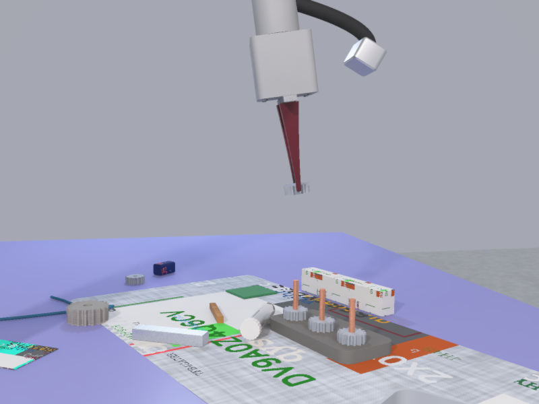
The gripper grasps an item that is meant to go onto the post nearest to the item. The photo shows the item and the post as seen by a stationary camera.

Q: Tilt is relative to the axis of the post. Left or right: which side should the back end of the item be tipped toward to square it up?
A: Right
